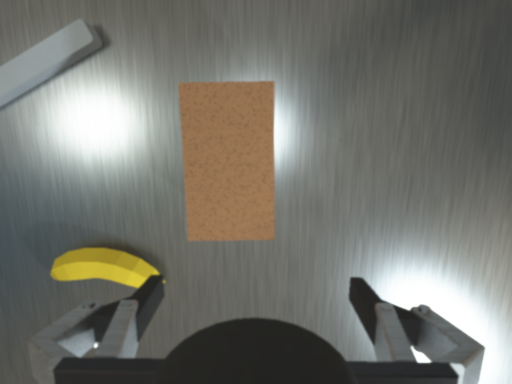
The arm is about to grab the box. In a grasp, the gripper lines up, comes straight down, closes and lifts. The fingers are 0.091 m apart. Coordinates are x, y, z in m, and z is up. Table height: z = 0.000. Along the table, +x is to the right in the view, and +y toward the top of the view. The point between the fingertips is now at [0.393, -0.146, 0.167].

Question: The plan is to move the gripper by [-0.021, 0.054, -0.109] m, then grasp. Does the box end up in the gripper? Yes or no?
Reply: Yes

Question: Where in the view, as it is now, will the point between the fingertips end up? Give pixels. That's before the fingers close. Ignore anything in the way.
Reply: [231, 155]
